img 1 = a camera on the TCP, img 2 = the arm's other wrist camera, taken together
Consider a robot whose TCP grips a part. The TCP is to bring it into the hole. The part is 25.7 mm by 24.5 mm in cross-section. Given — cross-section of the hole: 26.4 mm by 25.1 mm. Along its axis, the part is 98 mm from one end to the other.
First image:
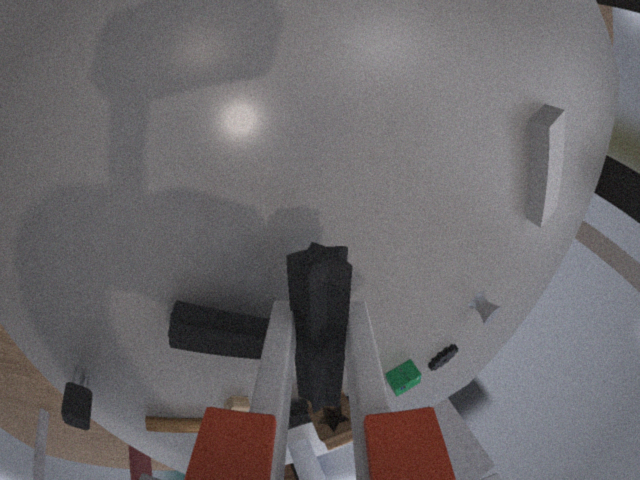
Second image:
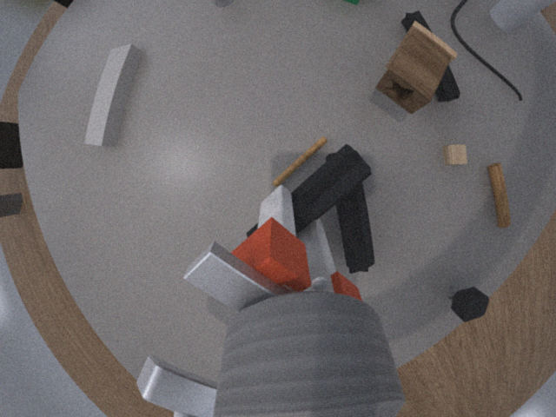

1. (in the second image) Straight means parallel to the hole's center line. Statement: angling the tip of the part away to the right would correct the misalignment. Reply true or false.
false
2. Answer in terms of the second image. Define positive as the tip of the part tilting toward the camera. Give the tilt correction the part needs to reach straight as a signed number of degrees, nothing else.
-8
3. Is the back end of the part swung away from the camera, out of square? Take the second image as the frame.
Yes
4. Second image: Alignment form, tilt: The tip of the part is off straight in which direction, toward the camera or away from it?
The tip is off straight by 8° toward the camera.
